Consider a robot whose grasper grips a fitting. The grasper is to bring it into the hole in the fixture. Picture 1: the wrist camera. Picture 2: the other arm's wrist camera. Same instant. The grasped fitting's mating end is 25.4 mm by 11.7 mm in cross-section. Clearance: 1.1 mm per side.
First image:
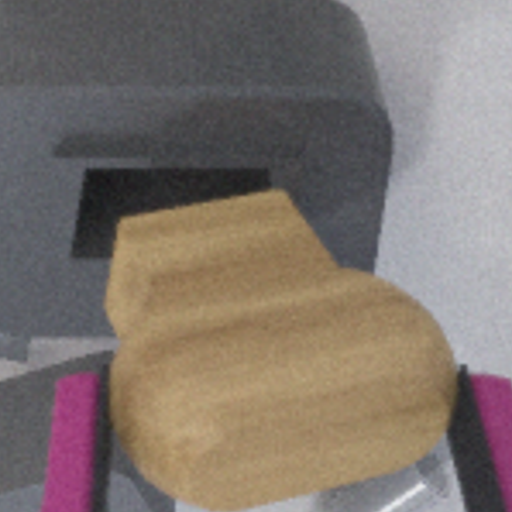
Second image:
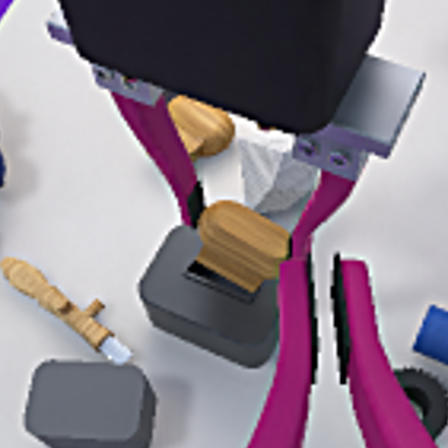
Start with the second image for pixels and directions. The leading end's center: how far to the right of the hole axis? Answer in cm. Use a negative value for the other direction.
0.24
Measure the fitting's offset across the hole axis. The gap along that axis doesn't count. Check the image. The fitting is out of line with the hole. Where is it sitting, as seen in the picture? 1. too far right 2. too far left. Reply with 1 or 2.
1
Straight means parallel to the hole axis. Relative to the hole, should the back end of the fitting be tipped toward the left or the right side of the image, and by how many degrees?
Toward the left side, 15 degrees
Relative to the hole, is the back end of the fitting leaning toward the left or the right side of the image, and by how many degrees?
Toward the right side, 15 degrees
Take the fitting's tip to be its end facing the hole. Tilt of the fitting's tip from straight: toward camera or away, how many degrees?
Away, 10°
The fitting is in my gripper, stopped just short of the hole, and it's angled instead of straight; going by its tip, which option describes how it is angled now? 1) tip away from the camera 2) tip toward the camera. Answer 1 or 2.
1
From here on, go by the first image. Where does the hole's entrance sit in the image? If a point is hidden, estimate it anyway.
[176, 215]
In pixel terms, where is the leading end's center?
[199, 242]
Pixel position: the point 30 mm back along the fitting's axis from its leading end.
[293, 403]
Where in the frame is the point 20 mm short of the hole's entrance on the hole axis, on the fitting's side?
[176, 315]
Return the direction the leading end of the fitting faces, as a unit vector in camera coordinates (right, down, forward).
[-0.31, -0.65, 0.69]
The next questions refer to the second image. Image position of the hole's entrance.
[224, 269]
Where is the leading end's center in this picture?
[230, 264]
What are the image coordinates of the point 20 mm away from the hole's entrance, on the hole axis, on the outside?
[221, 245]
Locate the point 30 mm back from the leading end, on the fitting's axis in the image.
[249, 237]
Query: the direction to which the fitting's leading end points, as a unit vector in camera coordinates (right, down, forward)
[-0.26, 0.31, 0.91]
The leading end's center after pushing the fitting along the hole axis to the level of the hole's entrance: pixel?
[231, 272]
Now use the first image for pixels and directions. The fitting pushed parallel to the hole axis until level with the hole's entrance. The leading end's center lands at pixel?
[198, 213]
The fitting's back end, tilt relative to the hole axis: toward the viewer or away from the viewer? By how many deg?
0°
